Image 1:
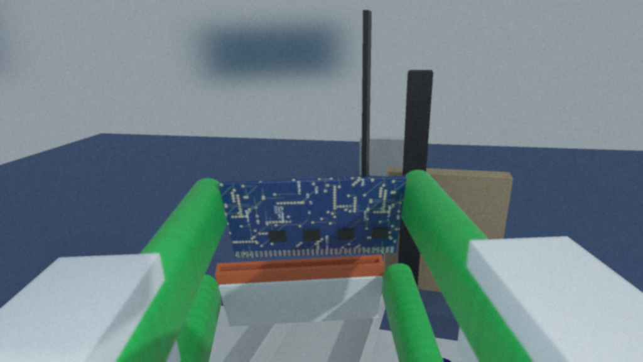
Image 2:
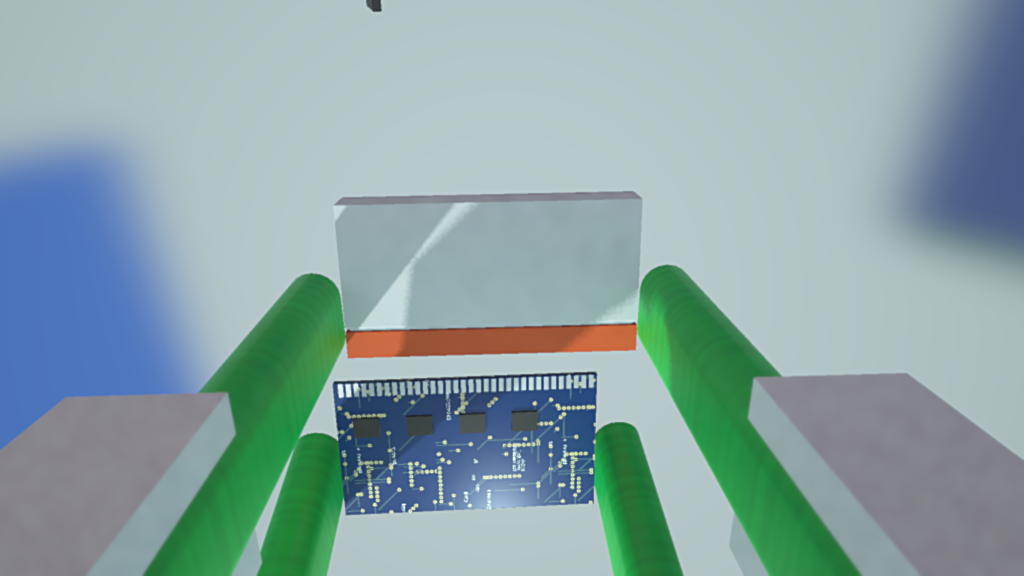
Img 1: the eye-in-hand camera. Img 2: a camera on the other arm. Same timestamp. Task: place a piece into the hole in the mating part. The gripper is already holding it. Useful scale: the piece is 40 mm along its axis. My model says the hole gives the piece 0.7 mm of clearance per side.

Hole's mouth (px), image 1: (299, 264)
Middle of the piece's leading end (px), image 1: (315, 254)
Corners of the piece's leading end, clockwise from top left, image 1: (238, 255), (392, 250), (392, 253), (238, 258)
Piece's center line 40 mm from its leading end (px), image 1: (312, 179)
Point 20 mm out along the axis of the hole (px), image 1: (297, 231)
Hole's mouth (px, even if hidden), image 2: (492, 349)
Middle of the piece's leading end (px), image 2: (466, 377)
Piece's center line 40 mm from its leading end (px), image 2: (470, 508)
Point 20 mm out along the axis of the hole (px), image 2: (494, 418)
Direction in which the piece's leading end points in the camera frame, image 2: [-0.02, -0.96, -0.27]
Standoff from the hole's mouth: 7.1 mm
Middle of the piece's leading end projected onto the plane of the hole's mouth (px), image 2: (465, 352)
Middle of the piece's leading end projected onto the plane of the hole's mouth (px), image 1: (316, 265)
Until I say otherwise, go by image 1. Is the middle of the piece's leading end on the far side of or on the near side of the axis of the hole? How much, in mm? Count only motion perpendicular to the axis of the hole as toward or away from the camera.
Near side, 1.1 mm
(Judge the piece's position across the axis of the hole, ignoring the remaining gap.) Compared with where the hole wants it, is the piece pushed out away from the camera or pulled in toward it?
Pulled in
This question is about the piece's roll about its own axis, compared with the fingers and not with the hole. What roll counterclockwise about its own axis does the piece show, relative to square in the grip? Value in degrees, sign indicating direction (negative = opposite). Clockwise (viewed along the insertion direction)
-1
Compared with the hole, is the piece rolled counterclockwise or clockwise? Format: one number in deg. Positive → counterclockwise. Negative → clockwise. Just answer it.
-1
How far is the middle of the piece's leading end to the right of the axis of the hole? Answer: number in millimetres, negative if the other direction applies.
7.1
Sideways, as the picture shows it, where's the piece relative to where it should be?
Too far right
